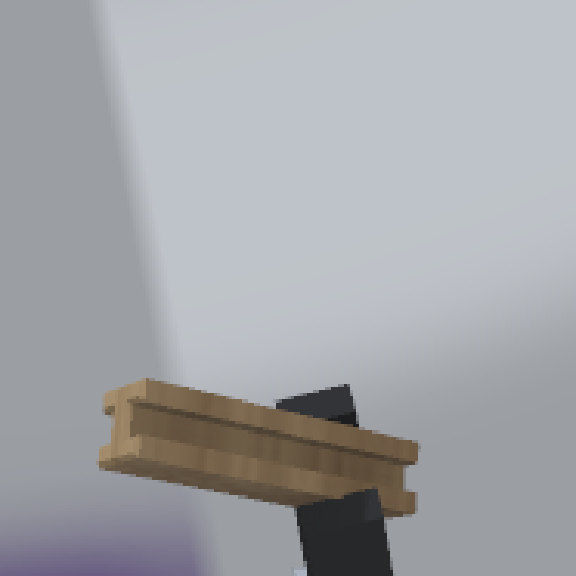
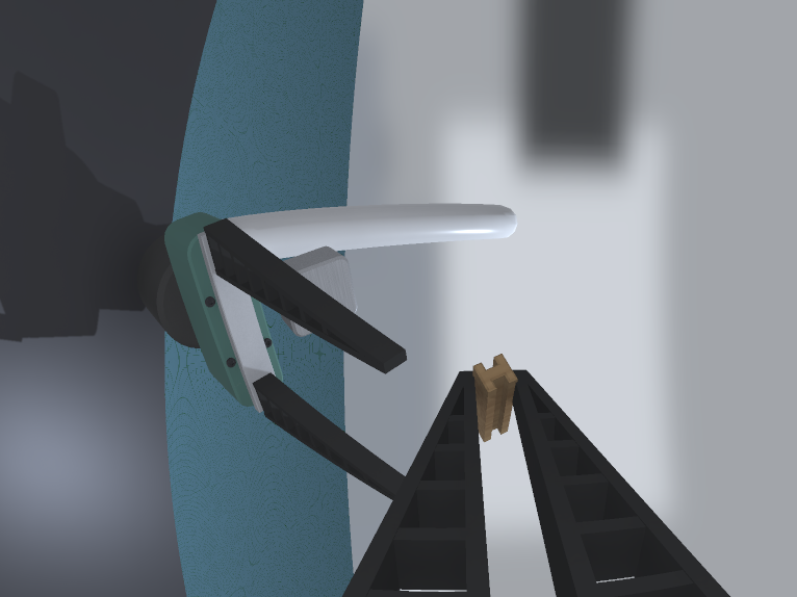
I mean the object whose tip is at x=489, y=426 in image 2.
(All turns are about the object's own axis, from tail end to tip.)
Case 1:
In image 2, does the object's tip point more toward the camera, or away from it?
Away

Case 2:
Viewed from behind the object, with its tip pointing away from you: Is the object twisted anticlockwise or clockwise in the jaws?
Anticlockwise

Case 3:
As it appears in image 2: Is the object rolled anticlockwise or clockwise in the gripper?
Anticlockwise
